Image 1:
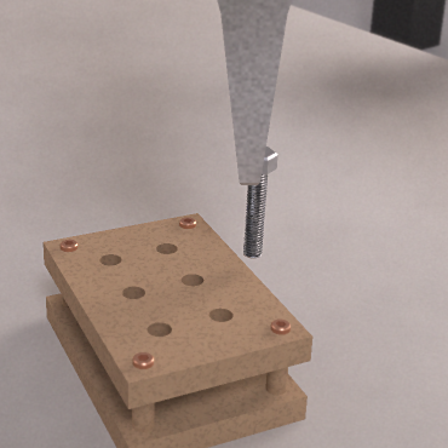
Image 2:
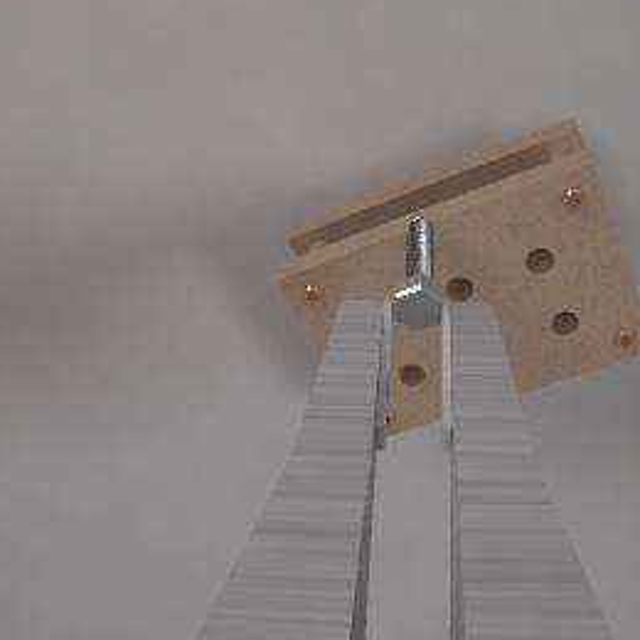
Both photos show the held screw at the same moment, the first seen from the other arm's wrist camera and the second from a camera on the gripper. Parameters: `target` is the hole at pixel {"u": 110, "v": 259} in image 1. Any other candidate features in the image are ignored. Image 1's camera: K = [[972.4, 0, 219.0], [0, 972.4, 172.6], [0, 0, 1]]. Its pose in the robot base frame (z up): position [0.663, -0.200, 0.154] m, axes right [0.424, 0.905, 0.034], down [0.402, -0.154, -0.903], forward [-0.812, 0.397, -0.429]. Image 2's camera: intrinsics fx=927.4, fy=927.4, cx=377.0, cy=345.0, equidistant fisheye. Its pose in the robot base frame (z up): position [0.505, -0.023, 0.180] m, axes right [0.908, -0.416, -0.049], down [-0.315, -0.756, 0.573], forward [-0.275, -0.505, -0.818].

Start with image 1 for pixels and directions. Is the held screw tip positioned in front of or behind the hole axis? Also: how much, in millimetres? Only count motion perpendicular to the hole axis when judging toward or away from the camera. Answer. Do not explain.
1.7 mm in front

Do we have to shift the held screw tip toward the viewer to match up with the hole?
No
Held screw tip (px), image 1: [252, 254]
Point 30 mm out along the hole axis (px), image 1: [108, 154]
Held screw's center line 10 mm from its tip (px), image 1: [254, 219]
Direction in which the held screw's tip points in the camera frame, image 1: [-0.05, 0.91, 0.41]
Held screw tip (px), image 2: [421, 228]
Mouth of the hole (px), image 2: [411, 375]
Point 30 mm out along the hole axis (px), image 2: [408, 472]
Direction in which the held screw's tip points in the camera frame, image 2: [0.06, -0.56, 0.83]
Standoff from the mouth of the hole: 3.5 mm
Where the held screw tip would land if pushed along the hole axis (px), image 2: [421, 219]
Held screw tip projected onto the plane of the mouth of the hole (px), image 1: [251, 265]
